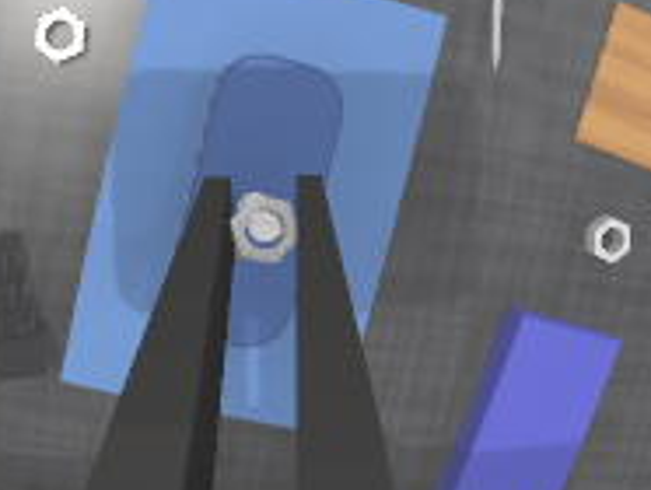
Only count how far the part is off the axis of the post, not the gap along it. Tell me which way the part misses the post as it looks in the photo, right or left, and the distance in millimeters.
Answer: Left, 2.0 millimeters
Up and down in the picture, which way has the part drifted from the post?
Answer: Up
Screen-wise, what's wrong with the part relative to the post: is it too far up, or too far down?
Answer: It's too far up on the screen.
